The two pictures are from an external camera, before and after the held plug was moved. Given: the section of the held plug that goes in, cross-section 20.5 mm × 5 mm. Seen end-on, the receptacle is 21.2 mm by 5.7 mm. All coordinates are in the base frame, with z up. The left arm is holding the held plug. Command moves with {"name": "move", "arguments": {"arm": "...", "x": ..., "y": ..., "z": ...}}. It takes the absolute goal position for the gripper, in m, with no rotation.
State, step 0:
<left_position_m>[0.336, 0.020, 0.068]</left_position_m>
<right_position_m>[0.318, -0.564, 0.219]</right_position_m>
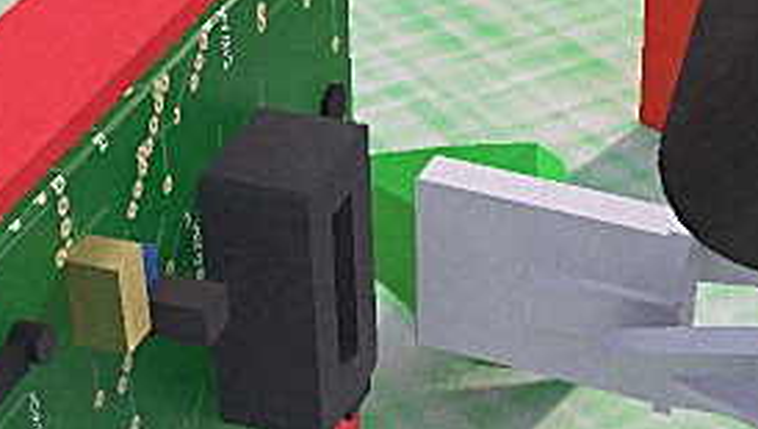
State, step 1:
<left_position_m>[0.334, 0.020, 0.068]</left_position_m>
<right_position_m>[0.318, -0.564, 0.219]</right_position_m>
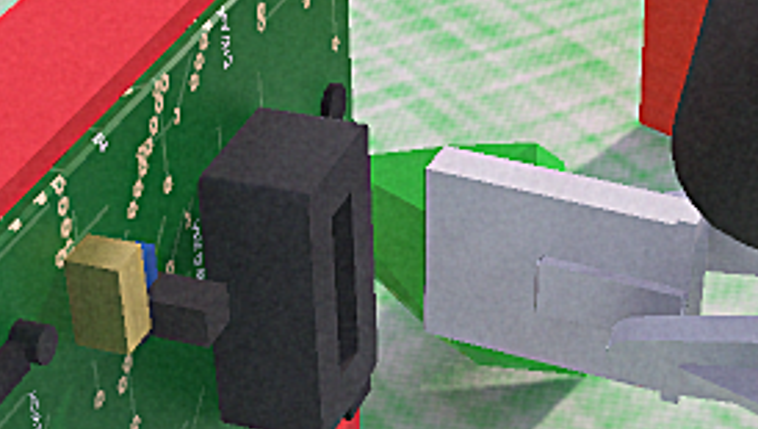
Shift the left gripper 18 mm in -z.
{"name": "move", "arguments": {"arm": "left", "x": 0.334, "y": 0.020, "z": 0.050}}
